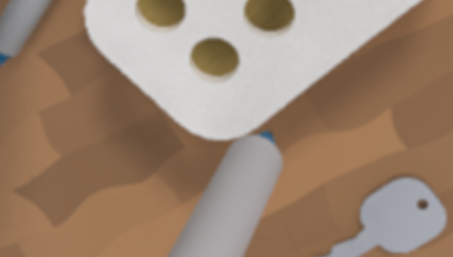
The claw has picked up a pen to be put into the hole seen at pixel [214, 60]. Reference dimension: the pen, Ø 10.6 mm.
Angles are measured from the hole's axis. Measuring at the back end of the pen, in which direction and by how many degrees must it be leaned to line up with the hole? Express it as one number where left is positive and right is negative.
-10°
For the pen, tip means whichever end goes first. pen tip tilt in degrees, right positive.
10
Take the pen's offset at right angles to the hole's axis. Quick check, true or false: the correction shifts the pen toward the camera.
False
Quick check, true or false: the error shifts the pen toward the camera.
True
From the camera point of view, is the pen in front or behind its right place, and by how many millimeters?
In front, 2.0 mm
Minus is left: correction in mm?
-14.2 mm
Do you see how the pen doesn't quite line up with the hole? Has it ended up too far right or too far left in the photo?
It's ended up too far right.
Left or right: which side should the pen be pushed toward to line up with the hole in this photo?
left
